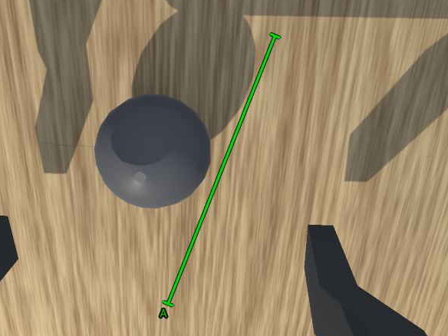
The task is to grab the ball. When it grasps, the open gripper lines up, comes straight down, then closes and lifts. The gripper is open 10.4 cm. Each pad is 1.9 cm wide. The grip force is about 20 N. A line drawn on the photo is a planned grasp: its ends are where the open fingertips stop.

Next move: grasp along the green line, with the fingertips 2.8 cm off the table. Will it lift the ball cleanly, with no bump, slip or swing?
No.
